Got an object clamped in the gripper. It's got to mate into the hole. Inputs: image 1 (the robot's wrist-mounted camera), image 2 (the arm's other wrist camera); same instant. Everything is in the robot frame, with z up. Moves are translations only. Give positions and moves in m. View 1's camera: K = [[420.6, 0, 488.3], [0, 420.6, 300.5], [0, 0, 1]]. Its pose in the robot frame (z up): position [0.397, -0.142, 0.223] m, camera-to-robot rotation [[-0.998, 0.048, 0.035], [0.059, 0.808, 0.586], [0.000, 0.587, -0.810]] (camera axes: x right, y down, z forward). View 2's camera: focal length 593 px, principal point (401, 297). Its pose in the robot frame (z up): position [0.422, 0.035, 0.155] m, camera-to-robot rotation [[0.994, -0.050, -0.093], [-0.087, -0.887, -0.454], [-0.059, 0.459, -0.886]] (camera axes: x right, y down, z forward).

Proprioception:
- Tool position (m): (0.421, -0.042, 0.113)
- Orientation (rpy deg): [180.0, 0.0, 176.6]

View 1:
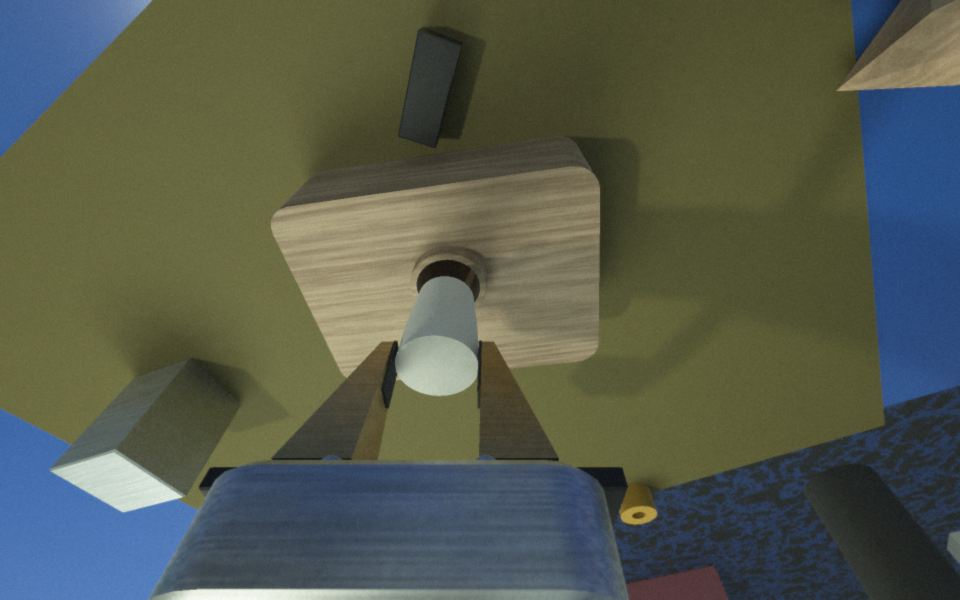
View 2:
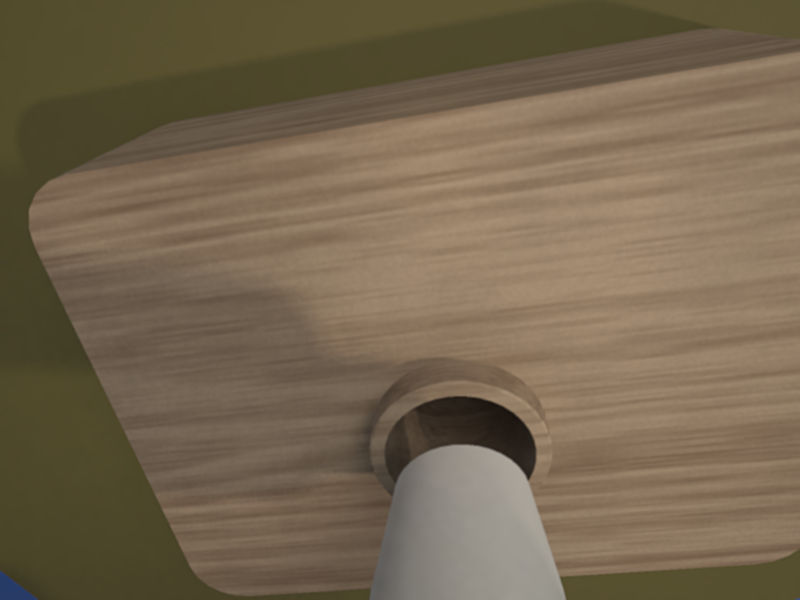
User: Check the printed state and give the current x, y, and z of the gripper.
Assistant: (0.421, -0.042, 0.113)
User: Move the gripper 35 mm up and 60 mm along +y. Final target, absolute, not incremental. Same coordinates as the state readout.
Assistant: (0.421, 0.018, 0.148)
